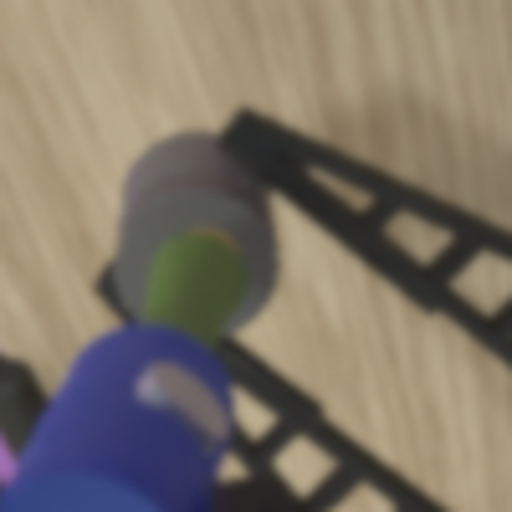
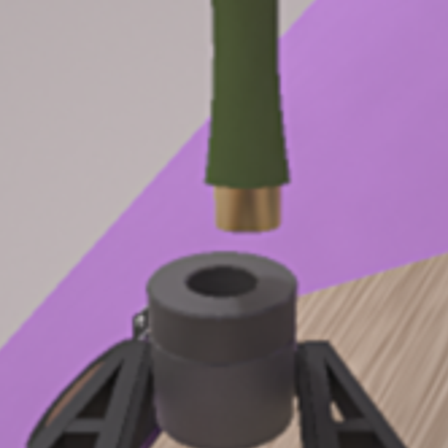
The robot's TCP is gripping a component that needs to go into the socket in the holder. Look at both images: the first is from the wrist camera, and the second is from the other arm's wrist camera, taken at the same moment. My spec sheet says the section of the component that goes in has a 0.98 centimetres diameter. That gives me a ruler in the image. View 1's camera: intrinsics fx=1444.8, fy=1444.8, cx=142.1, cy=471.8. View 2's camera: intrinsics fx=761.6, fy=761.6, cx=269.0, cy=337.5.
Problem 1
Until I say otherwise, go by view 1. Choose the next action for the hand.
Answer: Swing the component's back end 7.8 degrees to the right and 6.3 degrees further from the camera, pivoting on its tip. Move the component 1.1 mm to the left and 4.2 mm further from the camera. Then push it straight in.
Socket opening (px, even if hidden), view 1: (197, 269)
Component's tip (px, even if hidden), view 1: (205, 263)
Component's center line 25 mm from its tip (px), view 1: (178, 332)
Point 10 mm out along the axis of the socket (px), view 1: (198, 301)
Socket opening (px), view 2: (222, 280)
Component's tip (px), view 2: (248, 226)
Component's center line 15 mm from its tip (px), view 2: (246, 119)
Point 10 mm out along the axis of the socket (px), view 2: (220, 216)
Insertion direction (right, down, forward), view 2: [-0.01, 0.87, 0.50]
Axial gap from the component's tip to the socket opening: 7.7 mm
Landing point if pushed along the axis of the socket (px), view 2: (248, 274)
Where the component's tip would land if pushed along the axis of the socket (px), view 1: (204, 239)
